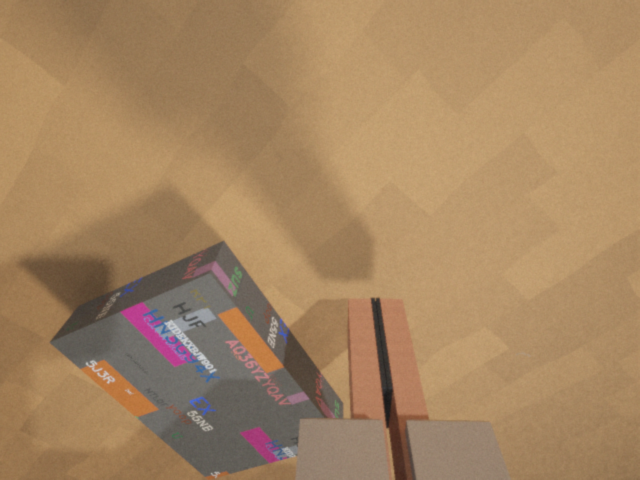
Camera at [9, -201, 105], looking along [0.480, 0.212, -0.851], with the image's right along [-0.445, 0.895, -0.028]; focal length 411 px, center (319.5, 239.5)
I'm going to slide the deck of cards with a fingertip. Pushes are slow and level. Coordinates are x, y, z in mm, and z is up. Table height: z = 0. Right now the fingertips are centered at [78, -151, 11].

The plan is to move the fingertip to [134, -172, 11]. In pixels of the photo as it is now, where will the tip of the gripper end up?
[243, 400]

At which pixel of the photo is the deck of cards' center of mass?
[215, 376]

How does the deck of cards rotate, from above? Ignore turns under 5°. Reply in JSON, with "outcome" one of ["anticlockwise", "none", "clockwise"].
{"outcome": "clockwise"}

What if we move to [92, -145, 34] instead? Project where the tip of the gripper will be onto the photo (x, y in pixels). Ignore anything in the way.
[376, 414]

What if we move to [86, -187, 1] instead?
[259, 269]

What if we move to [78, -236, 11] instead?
[87, 199]

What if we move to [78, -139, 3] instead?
[403, 311]
